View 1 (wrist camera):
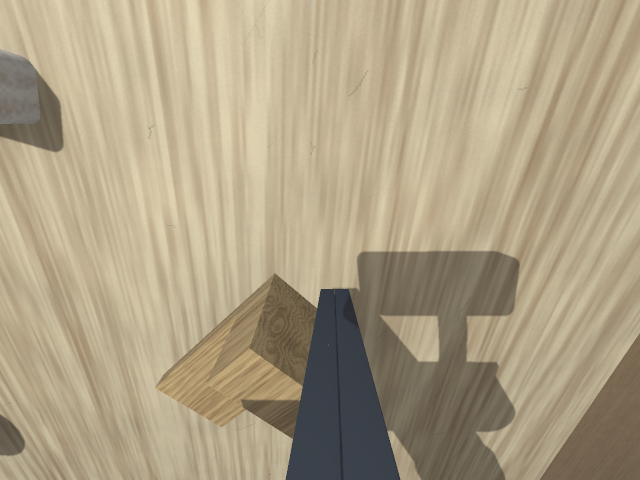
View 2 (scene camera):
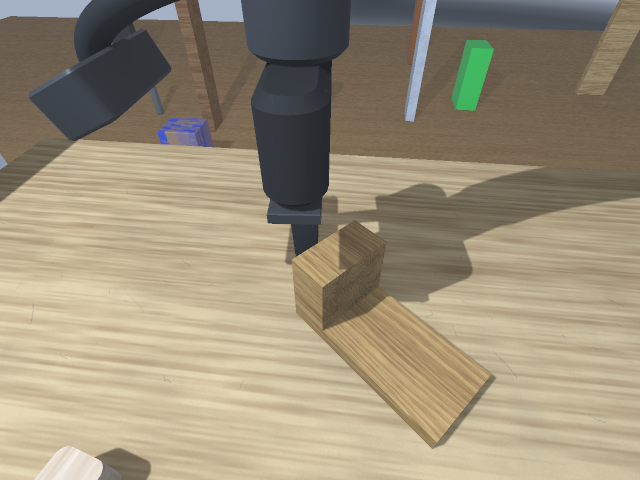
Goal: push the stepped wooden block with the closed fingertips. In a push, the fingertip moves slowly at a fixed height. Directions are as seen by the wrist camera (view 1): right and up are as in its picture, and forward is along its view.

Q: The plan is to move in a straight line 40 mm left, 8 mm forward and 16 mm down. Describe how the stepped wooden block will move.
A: It slides, and turns counterclockwise by about 20° (seen from above).
